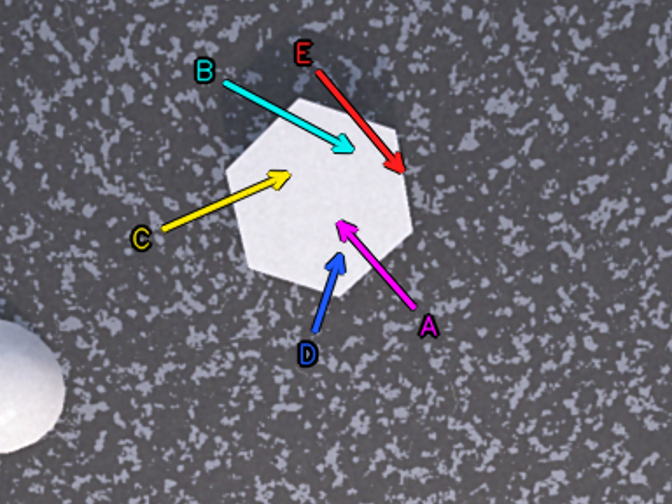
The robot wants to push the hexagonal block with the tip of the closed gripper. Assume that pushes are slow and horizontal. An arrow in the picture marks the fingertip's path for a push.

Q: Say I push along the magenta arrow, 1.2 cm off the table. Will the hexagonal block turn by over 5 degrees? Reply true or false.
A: false
